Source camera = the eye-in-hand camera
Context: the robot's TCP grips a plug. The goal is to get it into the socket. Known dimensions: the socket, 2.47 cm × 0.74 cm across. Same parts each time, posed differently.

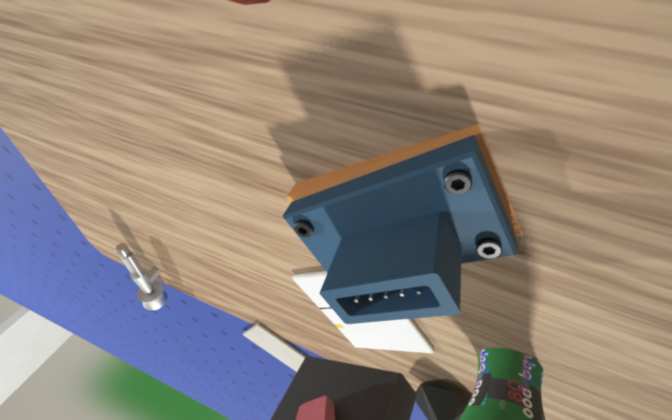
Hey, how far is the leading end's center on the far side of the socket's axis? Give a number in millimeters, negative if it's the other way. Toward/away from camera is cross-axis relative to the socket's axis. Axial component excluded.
-0.8
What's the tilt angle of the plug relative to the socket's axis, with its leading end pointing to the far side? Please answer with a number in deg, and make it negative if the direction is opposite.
-4

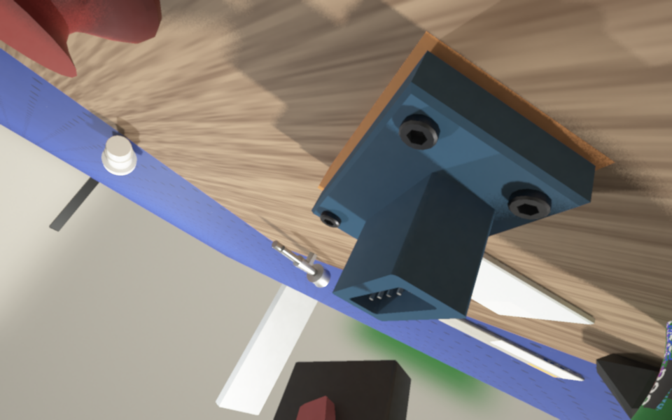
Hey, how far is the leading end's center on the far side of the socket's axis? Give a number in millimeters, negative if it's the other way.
+8.5
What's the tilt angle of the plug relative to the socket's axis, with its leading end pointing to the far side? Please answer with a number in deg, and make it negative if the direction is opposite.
+21

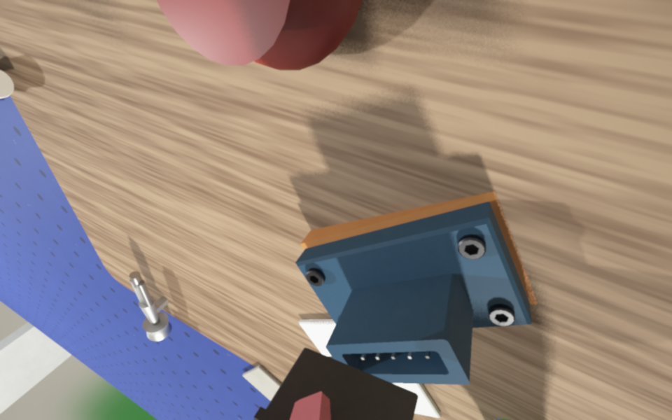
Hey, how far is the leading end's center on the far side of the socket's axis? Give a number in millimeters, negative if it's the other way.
-5.8
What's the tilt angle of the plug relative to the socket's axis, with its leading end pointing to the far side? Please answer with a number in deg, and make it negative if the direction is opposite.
+4

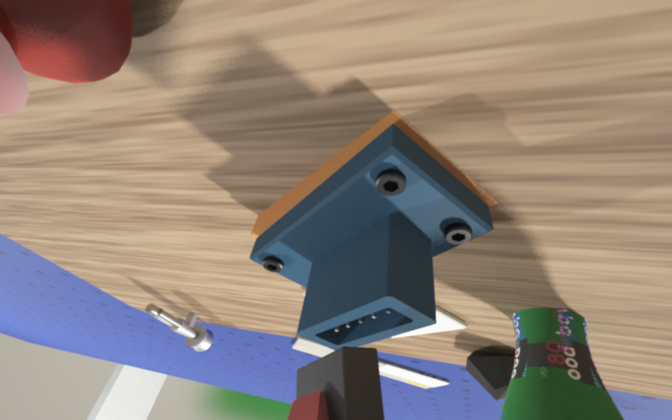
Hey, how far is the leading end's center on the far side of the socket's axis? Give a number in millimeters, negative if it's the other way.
-4.3
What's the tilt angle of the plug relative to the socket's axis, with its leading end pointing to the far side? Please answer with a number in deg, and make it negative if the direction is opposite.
-9

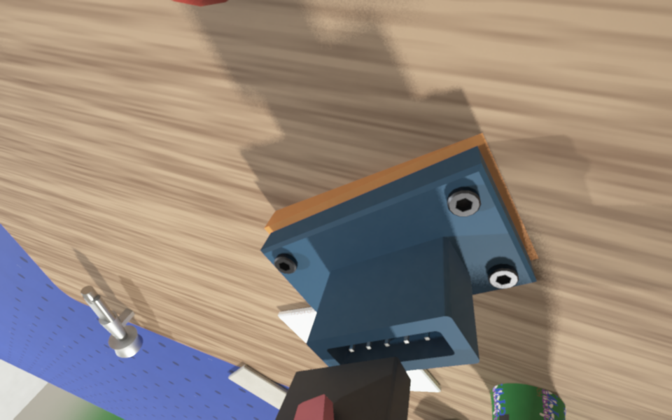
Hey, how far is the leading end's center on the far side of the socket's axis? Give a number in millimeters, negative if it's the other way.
+6.8
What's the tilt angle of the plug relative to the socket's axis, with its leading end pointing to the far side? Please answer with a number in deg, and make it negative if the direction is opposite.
+9
